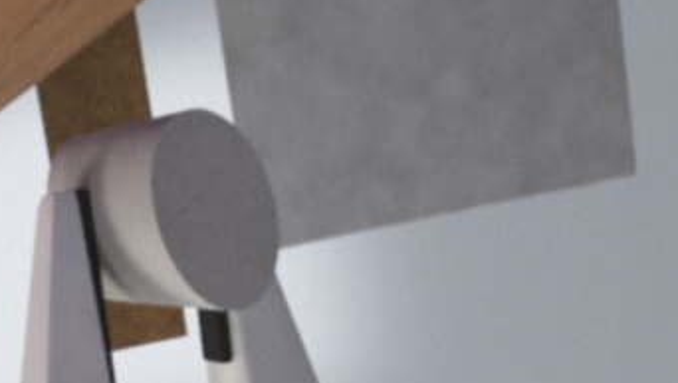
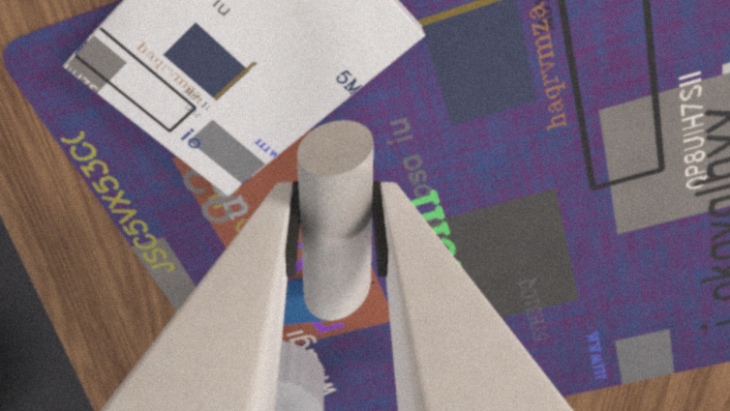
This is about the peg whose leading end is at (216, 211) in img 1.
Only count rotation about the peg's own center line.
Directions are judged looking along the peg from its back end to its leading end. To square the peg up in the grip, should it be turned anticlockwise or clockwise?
anticlockwise

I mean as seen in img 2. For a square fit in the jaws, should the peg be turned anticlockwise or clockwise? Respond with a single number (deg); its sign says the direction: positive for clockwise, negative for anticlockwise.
-13

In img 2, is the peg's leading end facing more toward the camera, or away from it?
away

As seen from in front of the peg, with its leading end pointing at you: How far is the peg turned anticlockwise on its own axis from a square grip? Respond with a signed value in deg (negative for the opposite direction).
+13

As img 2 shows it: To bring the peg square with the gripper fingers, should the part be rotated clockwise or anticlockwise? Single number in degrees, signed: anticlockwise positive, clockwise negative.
+13
